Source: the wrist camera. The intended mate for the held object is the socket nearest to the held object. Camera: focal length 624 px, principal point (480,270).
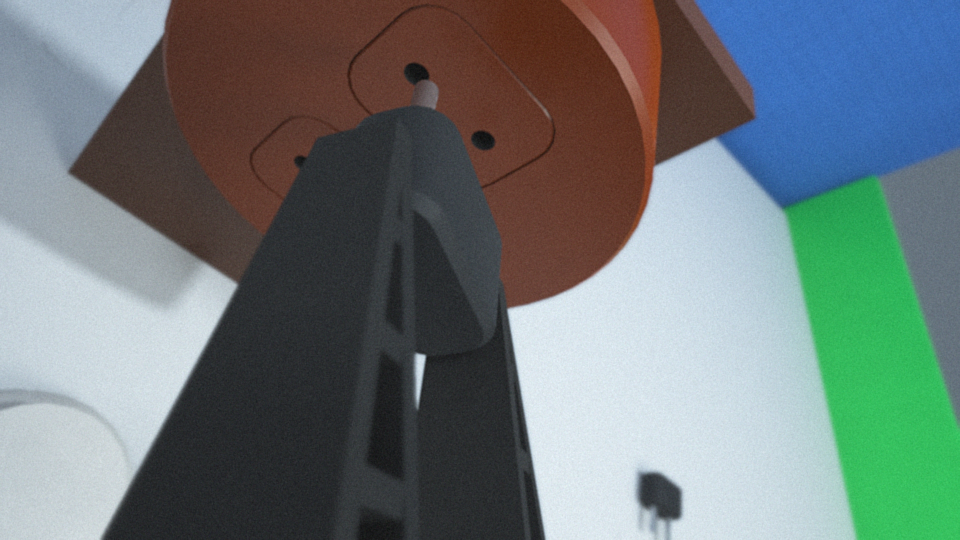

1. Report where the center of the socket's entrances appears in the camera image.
(451,108)
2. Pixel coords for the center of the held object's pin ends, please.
(444,133)
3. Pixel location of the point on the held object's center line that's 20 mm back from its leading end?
(431,202)
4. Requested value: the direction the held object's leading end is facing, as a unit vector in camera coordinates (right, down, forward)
[0.08, -0.72, 0.69]
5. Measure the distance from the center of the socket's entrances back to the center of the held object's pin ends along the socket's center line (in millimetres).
9.1
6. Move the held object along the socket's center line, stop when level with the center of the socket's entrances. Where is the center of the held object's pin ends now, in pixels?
(456,104)
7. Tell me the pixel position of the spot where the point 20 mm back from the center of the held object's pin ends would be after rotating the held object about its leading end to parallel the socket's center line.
(415,207)
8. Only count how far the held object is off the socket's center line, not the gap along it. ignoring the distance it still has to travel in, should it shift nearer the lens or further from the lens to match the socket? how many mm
further from the lens, 1.5 mm
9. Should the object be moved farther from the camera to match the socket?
Yes
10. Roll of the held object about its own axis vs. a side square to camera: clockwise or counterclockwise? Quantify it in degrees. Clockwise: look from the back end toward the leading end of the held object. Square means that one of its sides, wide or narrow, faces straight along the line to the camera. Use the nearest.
30° counterclockwise
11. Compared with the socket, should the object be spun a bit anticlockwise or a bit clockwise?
anticlockwise
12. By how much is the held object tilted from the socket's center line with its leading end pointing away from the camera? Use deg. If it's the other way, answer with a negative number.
7
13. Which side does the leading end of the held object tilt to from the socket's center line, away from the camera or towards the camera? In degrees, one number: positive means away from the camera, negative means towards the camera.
7
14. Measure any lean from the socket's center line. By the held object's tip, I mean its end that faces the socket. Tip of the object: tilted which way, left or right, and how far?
6° to the left
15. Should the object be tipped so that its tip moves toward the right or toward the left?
Its tip should move toward the right.
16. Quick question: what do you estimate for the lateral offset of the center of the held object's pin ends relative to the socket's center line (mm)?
1.7
